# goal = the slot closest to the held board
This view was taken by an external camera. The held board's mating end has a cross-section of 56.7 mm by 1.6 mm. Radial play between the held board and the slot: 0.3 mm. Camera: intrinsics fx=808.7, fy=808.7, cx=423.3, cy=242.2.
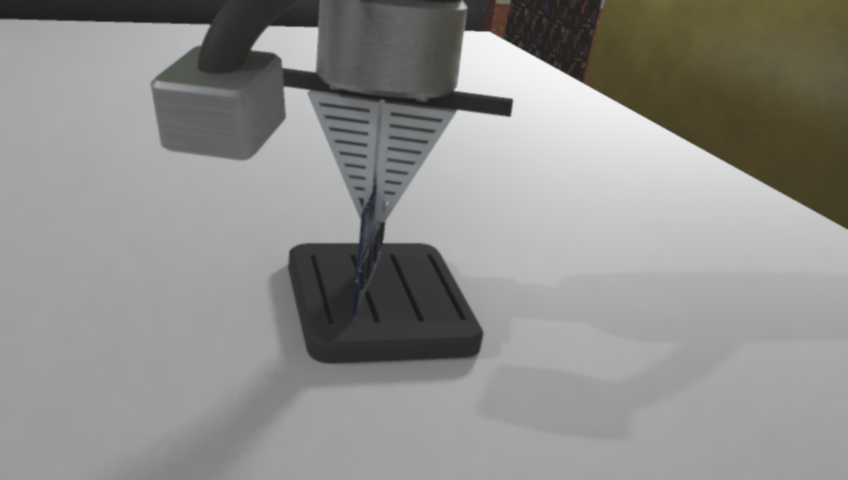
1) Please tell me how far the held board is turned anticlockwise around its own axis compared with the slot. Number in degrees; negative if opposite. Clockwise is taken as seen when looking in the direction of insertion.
-23
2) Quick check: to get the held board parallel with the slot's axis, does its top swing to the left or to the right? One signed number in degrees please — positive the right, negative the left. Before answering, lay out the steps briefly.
Leading end at (368, 281)
30 mm back along its center line: (373, 222)
If it were straight, that would be at (376, 222)
The difference has a component of 2.2 px to the left
At about 2.3 px/mm, that's 2.2 / 2.3 = 1.0 mm
Its top leans asin(1.0 / 30) = 2° that way, so its leading end points to the right
Final answer: 2
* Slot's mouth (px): (364, 286)
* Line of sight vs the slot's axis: 59°
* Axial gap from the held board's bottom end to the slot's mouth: 1.6 mm
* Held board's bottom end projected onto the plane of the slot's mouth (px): (368, 284)
